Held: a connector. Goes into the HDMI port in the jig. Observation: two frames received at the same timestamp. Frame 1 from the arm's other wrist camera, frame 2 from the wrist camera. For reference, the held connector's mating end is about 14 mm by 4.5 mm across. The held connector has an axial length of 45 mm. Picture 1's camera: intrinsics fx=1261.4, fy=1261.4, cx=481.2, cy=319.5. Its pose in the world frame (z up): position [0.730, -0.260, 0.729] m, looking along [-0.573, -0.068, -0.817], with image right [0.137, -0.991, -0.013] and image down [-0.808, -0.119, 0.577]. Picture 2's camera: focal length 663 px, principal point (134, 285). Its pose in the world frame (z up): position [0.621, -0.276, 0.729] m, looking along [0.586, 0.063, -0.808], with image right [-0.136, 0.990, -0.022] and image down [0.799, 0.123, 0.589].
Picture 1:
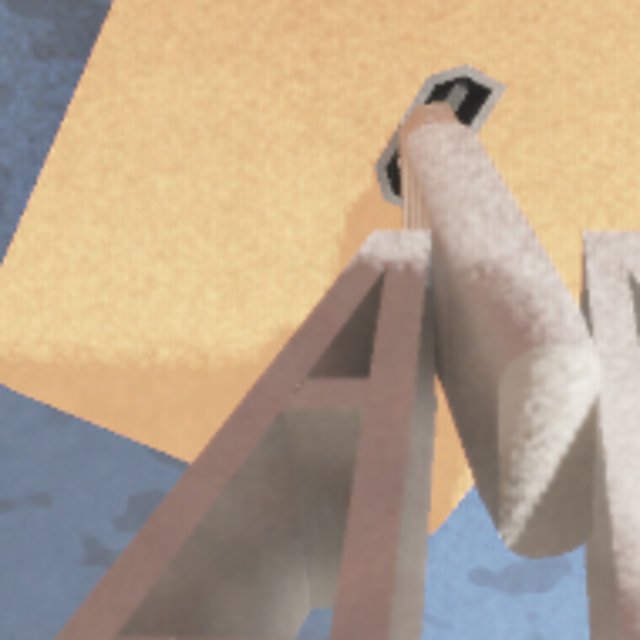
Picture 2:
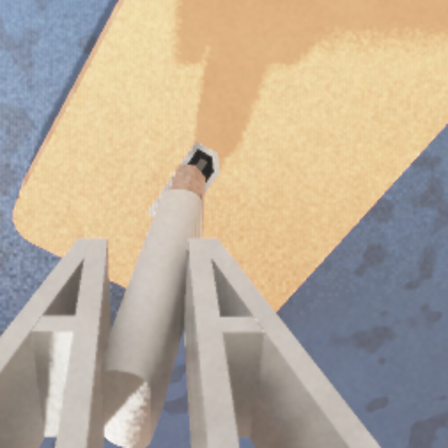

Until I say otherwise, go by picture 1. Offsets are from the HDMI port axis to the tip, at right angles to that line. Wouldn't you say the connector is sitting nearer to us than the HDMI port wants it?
No
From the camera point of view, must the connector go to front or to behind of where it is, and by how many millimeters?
To front, 0.8 mm
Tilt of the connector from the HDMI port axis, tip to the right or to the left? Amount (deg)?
12° left
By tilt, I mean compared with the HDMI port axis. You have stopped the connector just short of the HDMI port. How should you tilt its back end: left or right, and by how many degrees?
Left, 12°
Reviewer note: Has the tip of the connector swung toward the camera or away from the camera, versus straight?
The tip has swung 8° away from the camera.
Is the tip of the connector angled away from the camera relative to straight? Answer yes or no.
yes
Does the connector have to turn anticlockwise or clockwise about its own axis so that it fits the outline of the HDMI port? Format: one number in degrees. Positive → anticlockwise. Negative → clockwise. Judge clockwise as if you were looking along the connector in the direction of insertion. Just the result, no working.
-30
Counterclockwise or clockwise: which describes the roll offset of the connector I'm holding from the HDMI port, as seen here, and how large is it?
Counterclockwise, 30°.
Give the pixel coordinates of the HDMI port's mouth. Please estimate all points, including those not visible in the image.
(432, 138)
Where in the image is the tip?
(425, 177)
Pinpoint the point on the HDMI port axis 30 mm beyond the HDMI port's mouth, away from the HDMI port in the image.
(414, 322)
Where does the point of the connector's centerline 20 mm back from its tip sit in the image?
(468, 272)
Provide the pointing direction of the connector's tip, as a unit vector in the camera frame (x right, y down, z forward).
[-0.20, -0.47, 0.86]
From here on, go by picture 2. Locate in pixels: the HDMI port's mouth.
(187, 187)
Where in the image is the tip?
(191, 199)
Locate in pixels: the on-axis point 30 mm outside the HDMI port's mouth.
(196, 286)
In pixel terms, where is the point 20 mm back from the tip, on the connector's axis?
(167, 276)
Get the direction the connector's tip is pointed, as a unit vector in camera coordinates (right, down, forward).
[0.24, -0.66, 0.71]
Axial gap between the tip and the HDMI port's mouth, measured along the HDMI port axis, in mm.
6.1 mm
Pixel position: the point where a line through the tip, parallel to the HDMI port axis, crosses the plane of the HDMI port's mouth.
(189, 183)
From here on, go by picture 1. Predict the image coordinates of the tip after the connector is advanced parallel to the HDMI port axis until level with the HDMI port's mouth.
(428, 146)
